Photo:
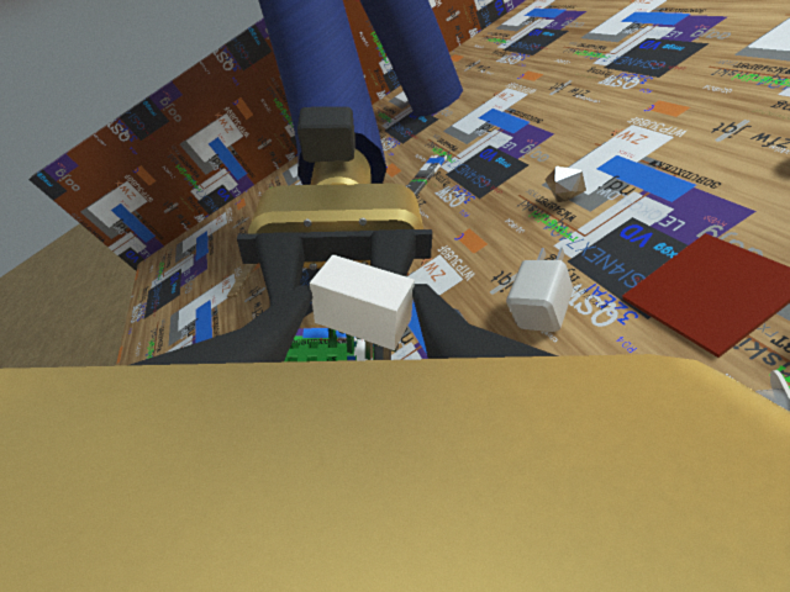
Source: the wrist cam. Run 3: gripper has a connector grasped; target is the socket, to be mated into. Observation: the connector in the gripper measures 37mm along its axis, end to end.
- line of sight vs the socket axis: 39.0°
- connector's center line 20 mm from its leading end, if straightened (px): [362, 314]
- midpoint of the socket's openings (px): [322, 351]
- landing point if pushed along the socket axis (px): [364, 351]
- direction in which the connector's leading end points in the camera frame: [-0.03, 0.71, 0.70]
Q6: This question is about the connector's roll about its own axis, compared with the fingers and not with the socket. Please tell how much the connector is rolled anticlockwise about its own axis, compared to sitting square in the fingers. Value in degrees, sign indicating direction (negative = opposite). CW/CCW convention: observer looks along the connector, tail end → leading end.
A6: -24.6
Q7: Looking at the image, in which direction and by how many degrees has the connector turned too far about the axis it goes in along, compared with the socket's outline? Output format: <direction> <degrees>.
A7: clockwise 24.6
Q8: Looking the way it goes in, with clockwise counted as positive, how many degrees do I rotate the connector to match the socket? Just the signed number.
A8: -24.6
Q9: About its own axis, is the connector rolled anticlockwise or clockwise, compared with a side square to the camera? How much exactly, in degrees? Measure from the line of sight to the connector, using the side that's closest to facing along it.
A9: 26.3° clockwise
